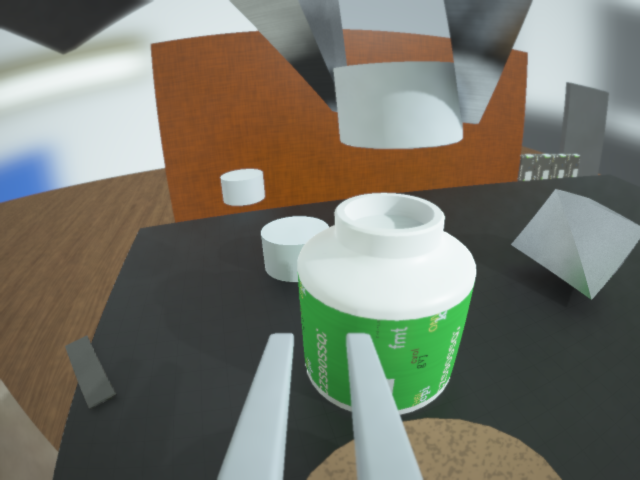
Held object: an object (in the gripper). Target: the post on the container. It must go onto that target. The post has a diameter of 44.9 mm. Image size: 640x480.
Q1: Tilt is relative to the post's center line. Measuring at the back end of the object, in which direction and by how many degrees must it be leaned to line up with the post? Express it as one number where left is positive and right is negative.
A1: -4.0°

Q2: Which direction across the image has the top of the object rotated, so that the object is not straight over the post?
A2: Left

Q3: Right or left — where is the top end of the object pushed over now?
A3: It is pushed over to the left.

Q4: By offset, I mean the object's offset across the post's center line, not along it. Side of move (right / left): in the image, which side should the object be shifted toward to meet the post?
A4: Left

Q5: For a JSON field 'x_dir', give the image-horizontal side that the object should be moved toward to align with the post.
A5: left

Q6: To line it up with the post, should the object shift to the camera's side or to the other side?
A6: the camera's side
